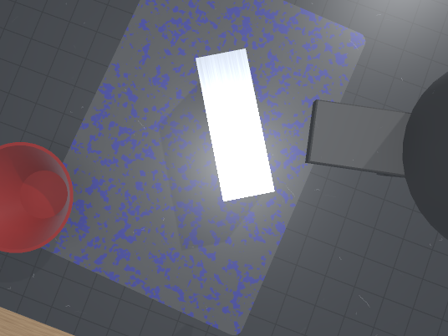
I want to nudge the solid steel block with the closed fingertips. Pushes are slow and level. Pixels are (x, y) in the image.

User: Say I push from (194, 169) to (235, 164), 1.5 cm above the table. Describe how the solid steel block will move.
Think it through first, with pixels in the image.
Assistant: In the image, it goes mostly right.
The center of mass is at (234, 128).
The push's line passes below the center of mass.
Pushing right, below the center of mass, turns it counterclockwise.
Answer: It slides, and turns counterclockwise by about 25° (seen from above).
